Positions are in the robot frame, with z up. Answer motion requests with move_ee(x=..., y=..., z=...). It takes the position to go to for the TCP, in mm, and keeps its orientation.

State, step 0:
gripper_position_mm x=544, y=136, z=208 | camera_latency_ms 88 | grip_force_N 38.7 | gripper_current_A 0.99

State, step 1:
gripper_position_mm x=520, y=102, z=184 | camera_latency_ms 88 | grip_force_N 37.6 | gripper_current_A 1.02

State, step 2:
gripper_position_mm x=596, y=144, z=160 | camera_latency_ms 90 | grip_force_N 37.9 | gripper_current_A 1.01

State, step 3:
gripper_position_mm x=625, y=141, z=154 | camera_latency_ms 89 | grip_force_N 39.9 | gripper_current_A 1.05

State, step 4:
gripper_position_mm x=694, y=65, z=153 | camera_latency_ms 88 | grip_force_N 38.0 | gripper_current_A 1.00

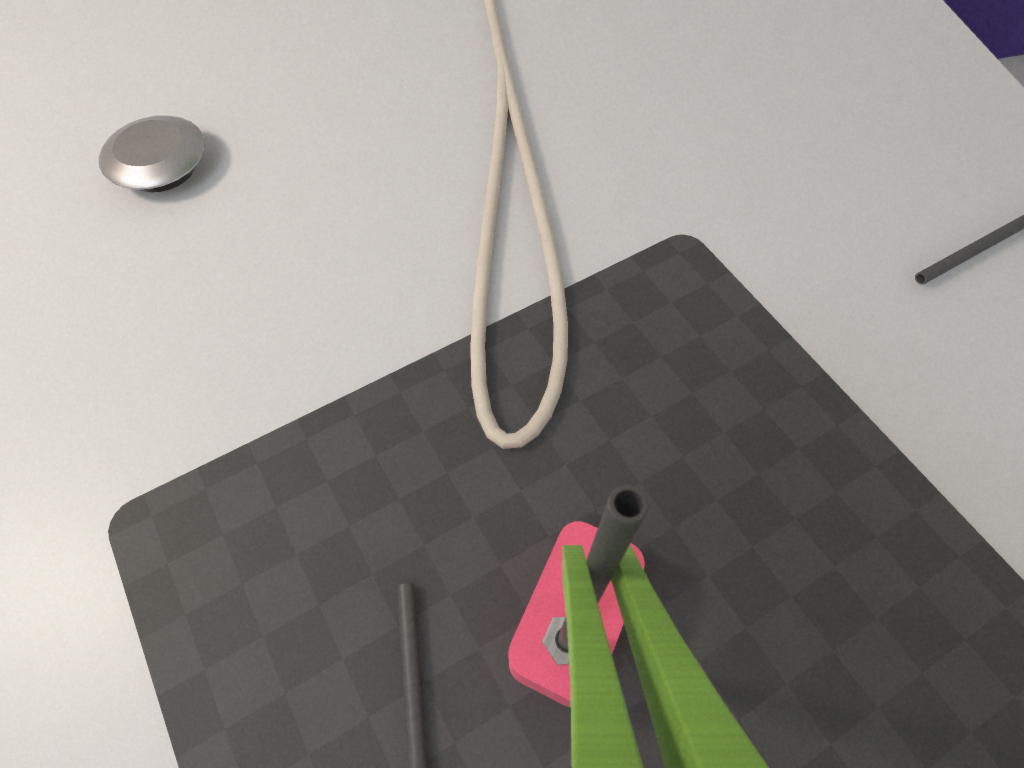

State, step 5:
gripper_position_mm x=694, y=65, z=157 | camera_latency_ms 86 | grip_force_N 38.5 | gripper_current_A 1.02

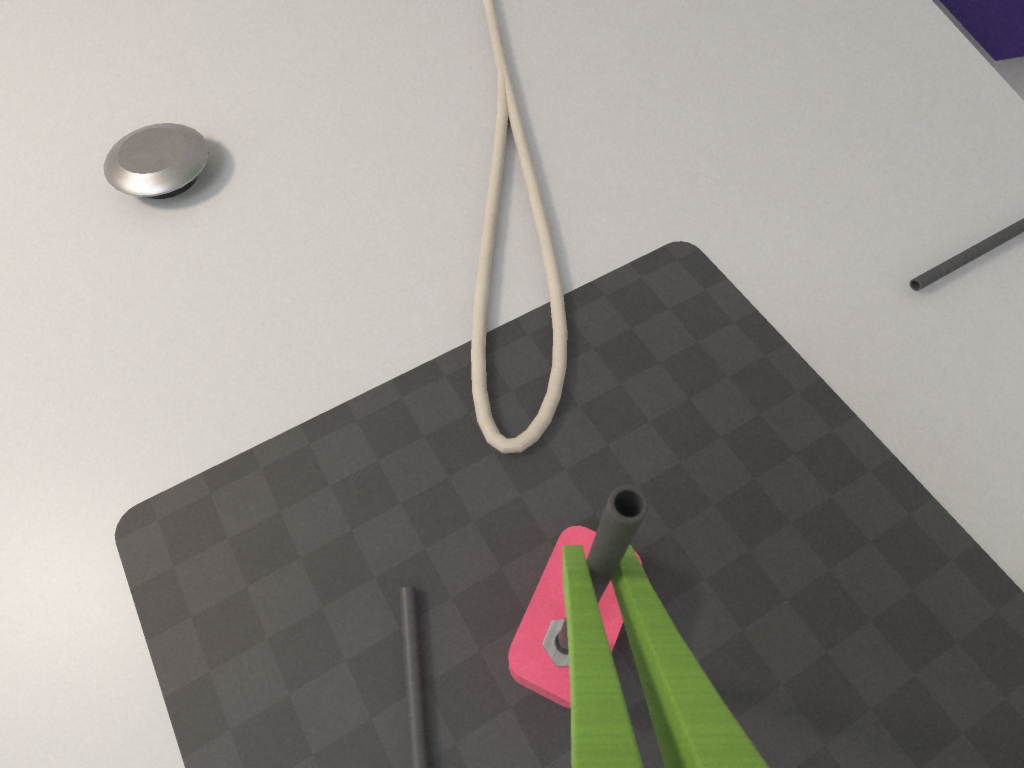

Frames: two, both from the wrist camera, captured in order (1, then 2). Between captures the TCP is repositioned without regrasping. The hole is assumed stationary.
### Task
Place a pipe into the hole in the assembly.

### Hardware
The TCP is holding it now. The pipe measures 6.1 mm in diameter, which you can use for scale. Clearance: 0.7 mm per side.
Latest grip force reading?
38.5 N
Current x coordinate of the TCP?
694
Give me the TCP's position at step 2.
x=596, y=144, z=160
